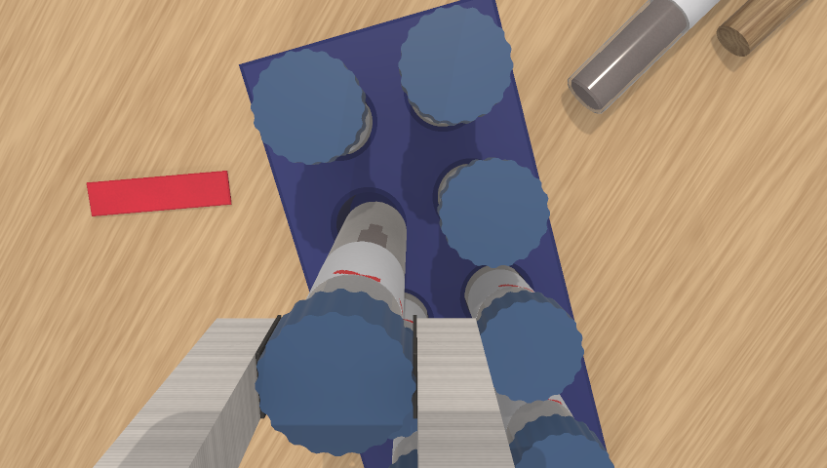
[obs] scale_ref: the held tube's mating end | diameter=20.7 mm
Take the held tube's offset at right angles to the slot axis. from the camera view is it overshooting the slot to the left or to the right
to the right
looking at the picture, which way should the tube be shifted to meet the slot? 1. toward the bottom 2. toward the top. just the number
2
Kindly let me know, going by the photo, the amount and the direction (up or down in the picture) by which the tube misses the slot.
Down, 2 mm
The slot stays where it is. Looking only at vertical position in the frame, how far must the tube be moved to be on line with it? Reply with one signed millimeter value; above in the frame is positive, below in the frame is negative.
+2 mm
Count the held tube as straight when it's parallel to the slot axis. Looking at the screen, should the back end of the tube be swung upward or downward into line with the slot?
upward
